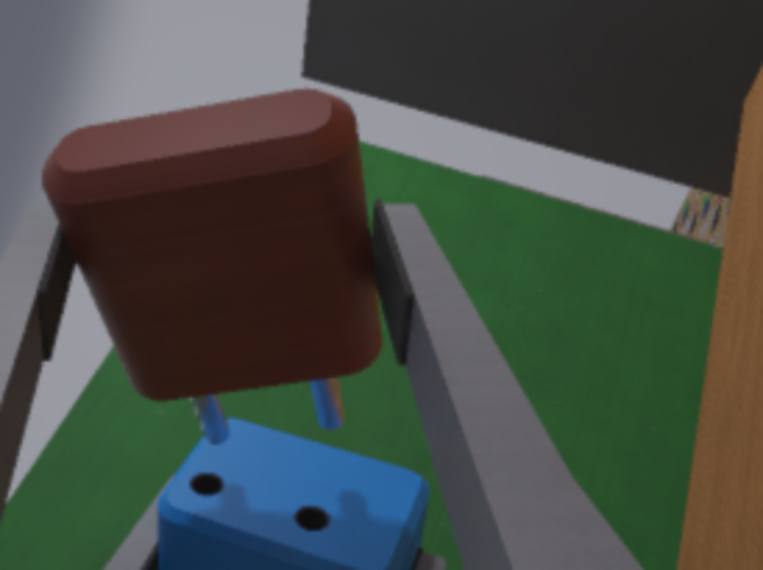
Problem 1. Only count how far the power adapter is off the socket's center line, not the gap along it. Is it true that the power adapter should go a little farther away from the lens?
No

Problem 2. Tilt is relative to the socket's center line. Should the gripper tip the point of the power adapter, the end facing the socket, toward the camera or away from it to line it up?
Toward the camera

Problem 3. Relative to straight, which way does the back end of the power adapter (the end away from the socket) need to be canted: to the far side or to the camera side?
Far side

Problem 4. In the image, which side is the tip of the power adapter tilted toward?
Right

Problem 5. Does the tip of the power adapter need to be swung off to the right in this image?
No.

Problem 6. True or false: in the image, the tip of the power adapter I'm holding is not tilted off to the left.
True

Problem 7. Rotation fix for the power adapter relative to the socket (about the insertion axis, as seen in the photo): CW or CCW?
CW

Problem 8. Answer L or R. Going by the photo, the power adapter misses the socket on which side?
R

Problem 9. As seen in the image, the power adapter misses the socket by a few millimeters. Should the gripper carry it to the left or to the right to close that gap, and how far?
To the left, 2.1 mm
